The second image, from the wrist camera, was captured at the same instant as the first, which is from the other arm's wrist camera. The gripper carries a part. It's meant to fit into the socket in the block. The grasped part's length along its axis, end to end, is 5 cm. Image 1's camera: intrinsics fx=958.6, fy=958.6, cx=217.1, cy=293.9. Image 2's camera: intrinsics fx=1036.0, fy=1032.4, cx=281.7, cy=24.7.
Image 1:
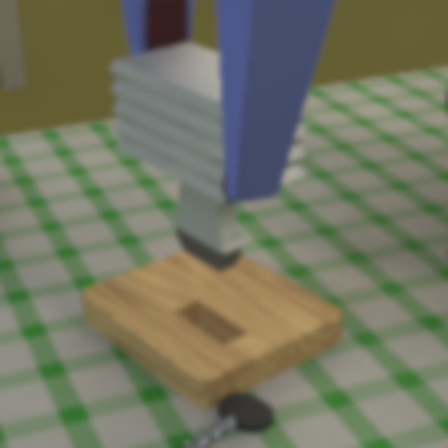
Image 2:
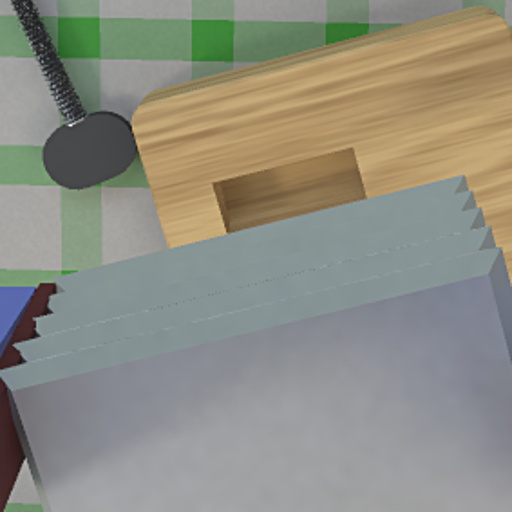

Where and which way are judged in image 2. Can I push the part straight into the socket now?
Yes. It's lined up and straight, so slide it straight in.
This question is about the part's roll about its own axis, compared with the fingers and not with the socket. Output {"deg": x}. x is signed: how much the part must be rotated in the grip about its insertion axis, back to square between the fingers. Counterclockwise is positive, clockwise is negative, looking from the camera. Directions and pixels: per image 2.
{"deg": -16}
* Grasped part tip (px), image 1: (208, 258)
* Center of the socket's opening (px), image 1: (210, 321)
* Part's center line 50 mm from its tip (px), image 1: (204, 71)
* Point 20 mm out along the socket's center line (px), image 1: (208, 257)
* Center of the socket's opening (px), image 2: (289, 191)
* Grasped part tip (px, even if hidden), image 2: (289, 238)
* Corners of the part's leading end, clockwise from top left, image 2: (228, 236), (341, 207), (350, 240), (237, 268)
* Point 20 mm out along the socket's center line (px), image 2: (287, 239)
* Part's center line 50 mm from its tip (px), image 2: (281, 449)
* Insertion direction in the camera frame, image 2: [0.02, -0.16, 0.99]
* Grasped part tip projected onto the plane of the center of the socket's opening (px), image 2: (291, 191)
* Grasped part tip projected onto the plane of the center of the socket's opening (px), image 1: (210, 321)
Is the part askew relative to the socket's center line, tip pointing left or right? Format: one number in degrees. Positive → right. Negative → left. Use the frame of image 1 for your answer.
0
